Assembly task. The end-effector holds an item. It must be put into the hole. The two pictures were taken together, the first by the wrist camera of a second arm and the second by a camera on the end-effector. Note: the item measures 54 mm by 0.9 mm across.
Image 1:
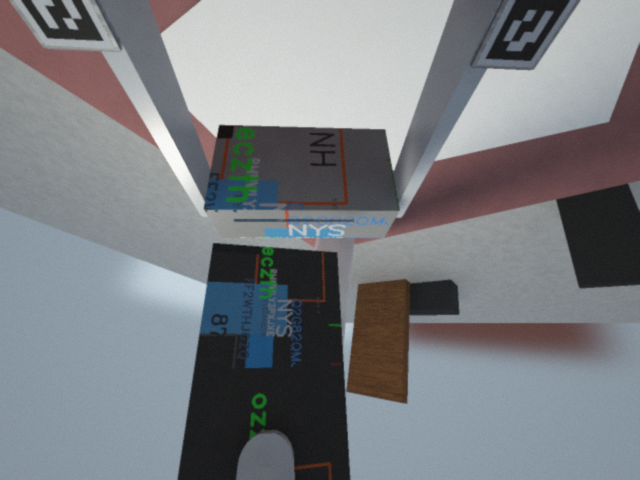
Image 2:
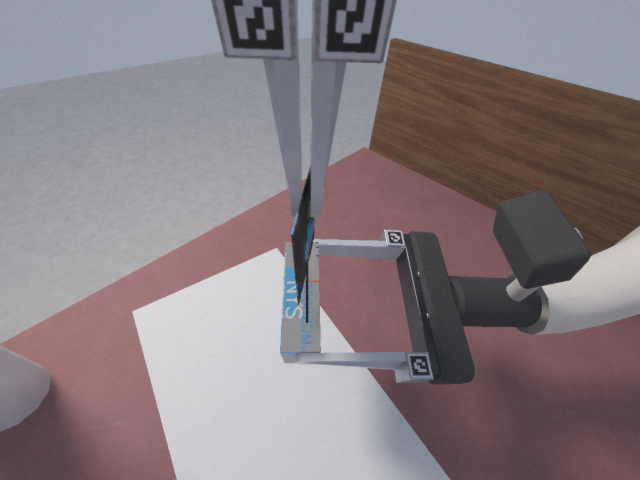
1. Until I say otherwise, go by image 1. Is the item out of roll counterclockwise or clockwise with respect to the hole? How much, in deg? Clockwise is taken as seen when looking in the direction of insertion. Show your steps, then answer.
Across its tip, its midline runs from (216, 243) to (334, 252)
Matched to the hole, that would run from (218, 248) to (336, 247)
So it's rolled about 11° clockwise
Answer: Clockwise, 11°

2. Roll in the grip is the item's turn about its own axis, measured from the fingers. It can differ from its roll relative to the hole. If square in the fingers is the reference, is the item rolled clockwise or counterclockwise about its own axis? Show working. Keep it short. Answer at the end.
Across its tip, its midline runs from (216, 243) to (334, 252)
Square in the fingers, that would run from (219, 248) to (336, 247)
So it's rolled about 12° clockwise
Answer: Clockwise

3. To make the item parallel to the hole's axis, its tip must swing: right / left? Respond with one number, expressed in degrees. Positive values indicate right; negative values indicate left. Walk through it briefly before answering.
Tip at (278, 247)
50 mm back along its center line: (273, 373)
If it were straight, that would be at (273, 373)
The difference has a component of 0.2 px right
At about 2.8 px/mm, that's 0.2 / 2.8 = 0.1 mm
Its tail end leans asin(0.1 / 50) = 0° that way
Answer: 0

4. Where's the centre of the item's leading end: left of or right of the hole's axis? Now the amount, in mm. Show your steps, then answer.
Tip at (278, 247), hole at (295, 220)
Gap along the axis ≈ 13.5 mm
Pushed straight in, it lands at (279, 221)
Its miss has a component of 15.7 px left
Scale that way ≈ 2.19 px/mm
Offset = 15.7 / 2.19 = 7.2 mm
Answer: Left, 7.2 mm

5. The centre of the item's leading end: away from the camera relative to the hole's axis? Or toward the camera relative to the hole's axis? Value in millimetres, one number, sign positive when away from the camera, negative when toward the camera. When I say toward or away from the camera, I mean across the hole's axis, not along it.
1.3
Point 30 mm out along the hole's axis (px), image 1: (294, 283)
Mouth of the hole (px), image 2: (307, 285)
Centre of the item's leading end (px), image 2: (306, 269)
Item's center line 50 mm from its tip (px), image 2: (306, 229)
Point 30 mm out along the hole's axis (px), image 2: (308, 268)
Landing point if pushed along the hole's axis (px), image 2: (306, 276)

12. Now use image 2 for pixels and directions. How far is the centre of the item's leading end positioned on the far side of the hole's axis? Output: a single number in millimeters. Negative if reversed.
7.2
